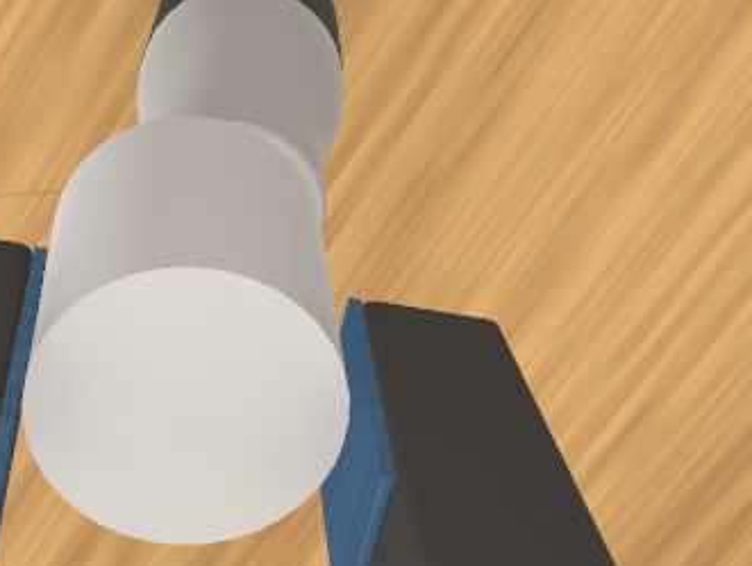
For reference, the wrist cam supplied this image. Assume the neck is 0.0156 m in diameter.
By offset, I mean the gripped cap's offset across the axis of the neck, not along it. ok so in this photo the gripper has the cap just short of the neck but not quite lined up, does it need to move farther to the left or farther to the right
farther to the right

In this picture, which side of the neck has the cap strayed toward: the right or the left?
It has strayed toward the left.

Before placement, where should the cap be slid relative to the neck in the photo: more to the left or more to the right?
It should be slid more to the right.

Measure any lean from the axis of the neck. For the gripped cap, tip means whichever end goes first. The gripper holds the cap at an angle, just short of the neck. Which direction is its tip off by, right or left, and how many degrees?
Left, 4 degrees

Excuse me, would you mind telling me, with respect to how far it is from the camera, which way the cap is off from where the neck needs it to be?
Too near the camera

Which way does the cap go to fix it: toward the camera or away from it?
Away from the camera, 1.4 mm.

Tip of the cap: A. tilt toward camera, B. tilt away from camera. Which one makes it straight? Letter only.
B

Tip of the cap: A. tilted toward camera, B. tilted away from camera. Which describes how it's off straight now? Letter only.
A
